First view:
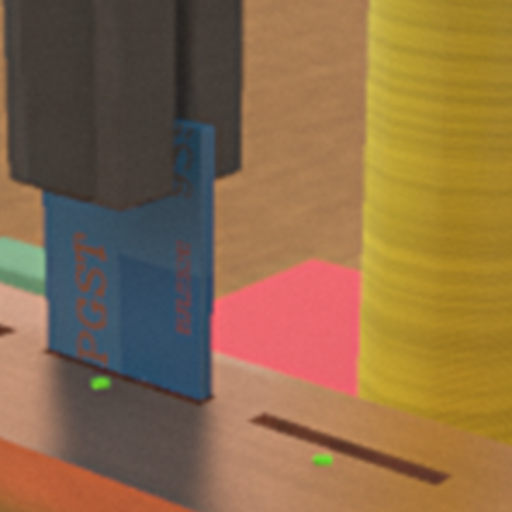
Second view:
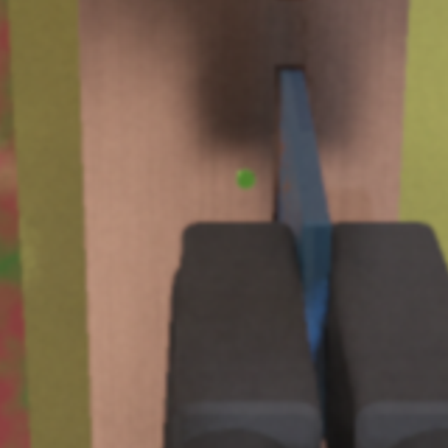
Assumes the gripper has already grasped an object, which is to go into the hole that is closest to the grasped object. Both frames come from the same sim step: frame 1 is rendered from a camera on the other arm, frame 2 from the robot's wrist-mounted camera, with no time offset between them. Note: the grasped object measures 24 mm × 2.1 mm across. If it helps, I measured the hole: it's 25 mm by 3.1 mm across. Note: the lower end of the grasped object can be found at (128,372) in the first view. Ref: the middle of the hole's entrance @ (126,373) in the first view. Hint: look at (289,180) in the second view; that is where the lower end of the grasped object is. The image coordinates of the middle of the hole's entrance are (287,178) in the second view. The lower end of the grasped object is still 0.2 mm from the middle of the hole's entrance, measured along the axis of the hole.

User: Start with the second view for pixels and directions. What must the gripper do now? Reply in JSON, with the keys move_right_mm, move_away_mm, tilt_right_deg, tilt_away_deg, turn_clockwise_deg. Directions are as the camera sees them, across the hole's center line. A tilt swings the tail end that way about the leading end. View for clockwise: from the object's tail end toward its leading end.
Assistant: {"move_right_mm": -0.2, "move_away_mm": -0.2, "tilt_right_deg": 0, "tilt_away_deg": 0, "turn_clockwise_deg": 0}
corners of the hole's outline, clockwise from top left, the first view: (39,351), (58,343), (217,396), (199,405)
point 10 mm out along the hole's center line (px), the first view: (125,294)
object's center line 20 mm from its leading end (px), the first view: (125,210)
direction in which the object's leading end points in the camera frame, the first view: [-0.05, 0.94, 0.34]
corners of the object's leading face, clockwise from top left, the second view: (281,71), (302,71), (297,284), (277,284)
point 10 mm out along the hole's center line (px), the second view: (294,224)
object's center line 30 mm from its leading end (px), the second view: (311,347)
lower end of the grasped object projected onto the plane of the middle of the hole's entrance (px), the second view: (289,180)
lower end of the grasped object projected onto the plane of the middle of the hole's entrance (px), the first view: (128,373)

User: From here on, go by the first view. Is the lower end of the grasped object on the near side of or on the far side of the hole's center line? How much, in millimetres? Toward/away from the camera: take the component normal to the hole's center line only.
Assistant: 0.0 mm
